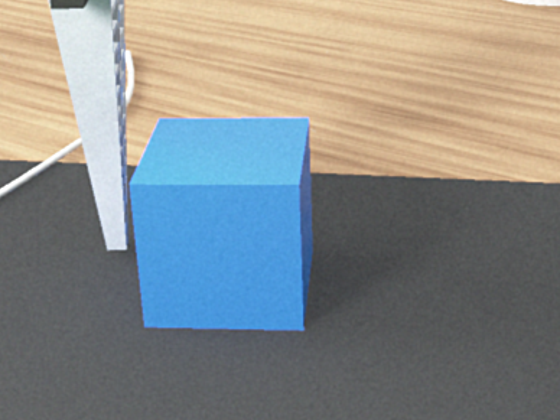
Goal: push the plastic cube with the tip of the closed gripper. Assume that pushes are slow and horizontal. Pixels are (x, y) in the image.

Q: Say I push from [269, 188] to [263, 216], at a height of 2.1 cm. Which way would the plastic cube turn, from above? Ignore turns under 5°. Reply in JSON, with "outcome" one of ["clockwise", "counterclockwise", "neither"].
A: {"outcome": "clockwise"}
